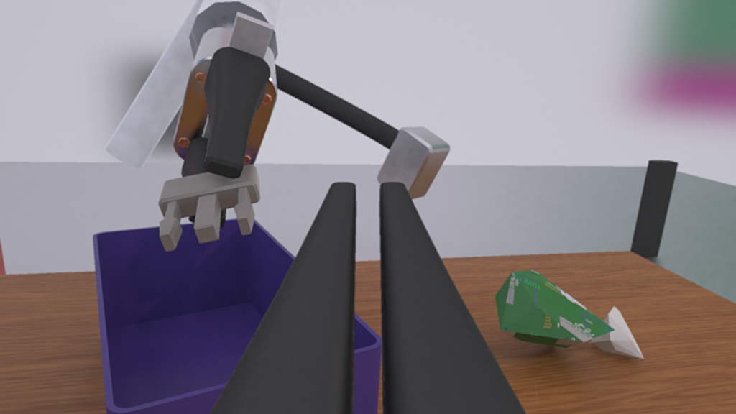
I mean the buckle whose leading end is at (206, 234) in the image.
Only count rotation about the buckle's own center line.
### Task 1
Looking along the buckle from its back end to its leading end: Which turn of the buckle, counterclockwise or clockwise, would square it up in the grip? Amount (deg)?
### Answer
Counterclockwise, 30°
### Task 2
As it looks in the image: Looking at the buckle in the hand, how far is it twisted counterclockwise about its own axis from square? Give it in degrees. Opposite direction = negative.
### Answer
30
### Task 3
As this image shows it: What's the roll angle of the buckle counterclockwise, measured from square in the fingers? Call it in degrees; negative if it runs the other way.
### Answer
30
